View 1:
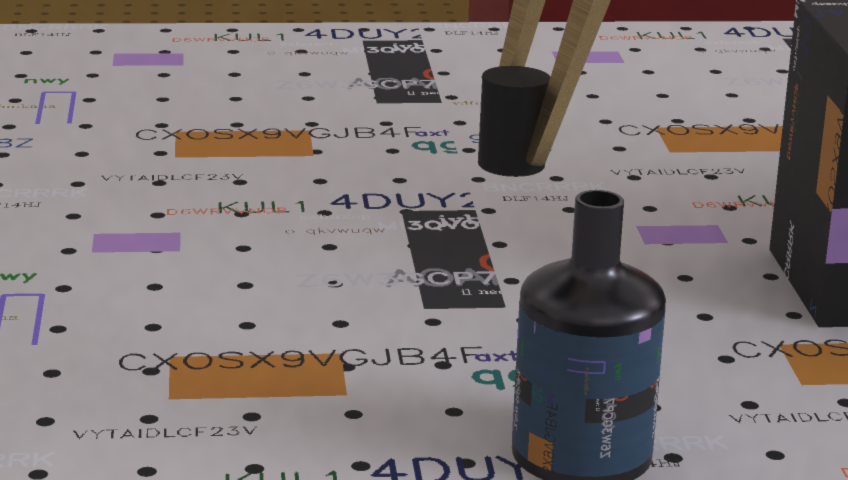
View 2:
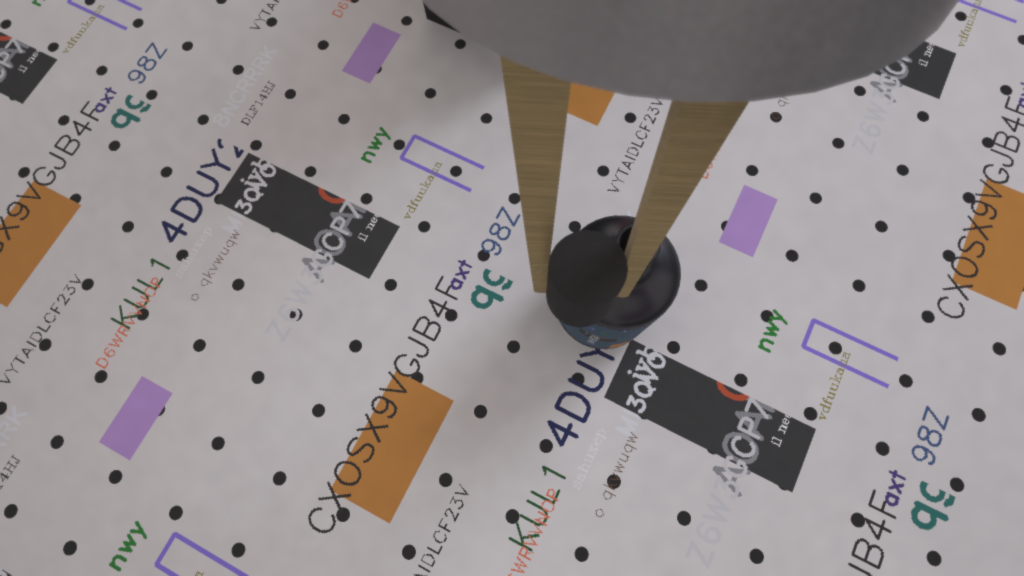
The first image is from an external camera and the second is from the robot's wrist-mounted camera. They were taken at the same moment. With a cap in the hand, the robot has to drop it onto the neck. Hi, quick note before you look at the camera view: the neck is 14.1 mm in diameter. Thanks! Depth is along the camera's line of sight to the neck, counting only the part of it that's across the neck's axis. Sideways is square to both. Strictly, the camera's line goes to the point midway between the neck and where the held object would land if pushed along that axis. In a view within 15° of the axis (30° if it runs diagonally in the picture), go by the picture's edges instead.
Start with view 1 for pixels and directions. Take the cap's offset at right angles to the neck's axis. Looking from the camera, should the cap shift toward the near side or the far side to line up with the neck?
Near side
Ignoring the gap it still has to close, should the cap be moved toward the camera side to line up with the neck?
Yes
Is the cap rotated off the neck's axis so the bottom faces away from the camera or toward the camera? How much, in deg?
Toward, 1.5°
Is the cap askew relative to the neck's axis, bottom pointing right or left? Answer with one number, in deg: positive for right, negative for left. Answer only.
-0.4
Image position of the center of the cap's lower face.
(511,165)
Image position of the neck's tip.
(599,198)
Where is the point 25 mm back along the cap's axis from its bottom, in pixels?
(516,82)
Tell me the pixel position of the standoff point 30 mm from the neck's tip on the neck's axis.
(606,100)
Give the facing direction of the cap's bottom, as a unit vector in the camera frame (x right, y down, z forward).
[-0.04, 0.92, 0.39]
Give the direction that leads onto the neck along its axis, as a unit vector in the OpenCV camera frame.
[-0.03, 0.91, 0.41]
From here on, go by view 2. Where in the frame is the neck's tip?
(638,243)
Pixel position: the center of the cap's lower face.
(579,294)
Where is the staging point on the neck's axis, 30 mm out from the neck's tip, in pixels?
(660,206)
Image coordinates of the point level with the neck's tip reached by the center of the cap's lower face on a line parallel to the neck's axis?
(577,300)
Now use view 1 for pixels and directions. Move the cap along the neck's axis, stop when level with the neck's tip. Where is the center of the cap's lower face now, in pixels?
(510,187)
